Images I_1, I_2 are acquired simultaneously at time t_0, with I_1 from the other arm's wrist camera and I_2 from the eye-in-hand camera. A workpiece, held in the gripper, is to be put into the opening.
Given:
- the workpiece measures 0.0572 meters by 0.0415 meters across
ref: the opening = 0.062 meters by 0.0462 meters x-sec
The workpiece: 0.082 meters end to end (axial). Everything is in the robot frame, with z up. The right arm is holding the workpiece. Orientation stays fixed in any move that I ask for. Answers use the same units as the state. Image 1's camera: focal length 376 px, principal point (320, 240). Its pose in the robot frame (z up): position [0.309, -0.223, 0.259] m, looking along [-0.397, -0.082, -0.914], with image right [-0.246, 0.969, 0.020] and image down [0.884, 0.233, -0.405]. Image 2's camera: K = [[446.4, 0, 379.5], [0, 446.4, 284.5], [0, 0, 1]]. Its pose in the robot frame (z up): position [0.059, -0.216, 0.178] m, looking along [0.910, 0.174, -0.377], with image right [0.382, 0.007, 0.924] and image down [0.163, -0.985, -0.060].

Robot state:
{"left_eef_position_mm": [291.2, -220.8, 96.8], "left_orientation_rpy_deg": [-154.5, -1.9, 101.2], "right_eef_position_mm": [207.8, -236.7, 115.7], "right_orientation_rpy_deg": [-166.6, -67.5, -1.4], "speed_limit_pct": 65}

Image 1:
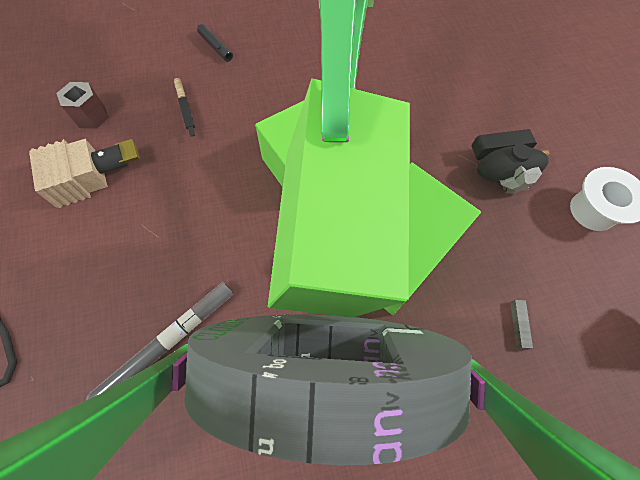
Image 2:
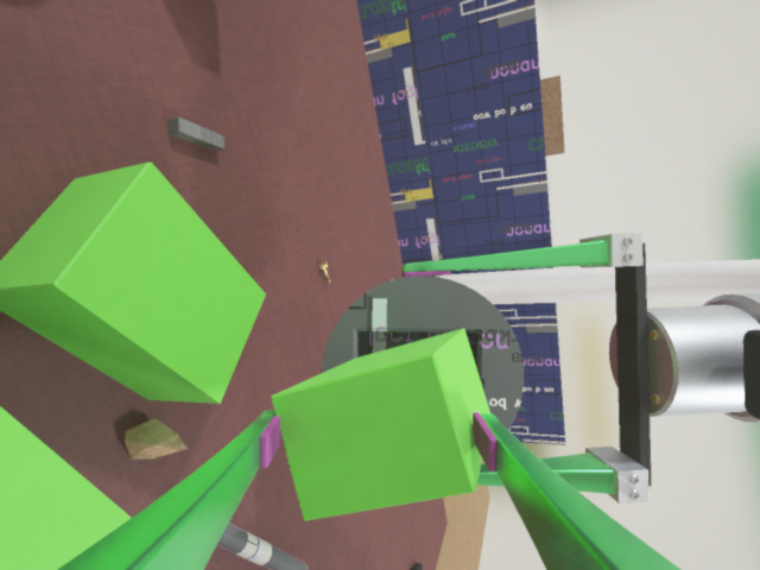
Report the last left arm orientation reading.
[-154.5, -1.9, 101.2]
